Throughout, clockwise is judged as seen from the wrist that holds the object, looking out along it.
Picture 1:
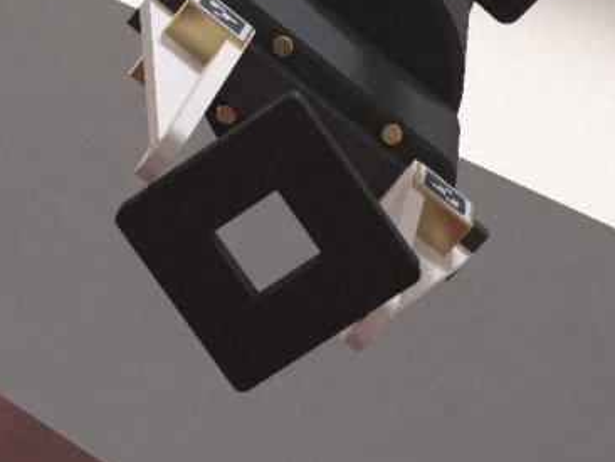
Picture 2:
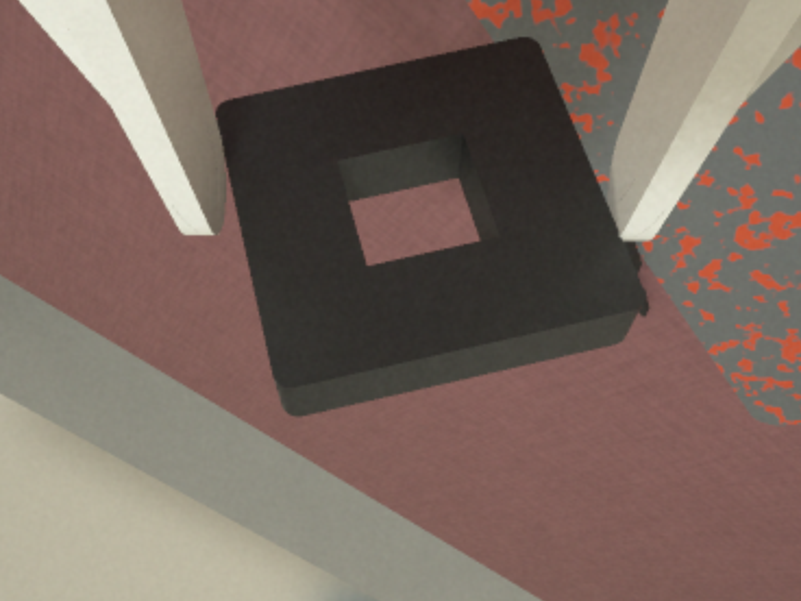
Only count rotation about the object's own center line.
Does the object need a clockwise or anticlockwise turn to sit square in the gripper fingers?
clockwise

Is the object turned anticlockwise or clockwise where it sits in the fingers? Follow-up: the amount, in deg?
16° anticlockwise
